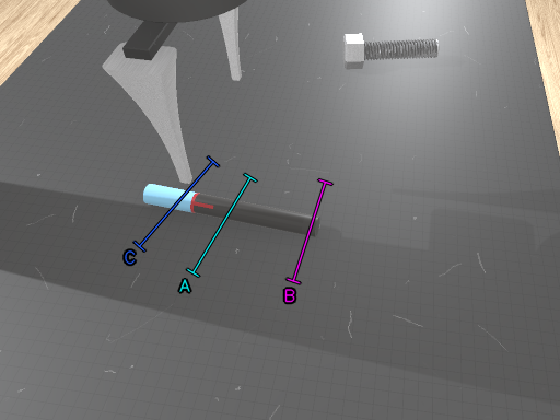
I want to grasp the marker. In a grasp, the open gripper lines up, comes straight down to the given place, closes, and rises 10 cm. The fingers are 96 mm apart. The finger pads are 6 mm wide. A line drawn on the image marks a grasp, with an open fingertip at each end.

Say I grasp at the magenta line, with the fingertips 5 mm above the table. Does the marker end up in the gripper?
Yes.
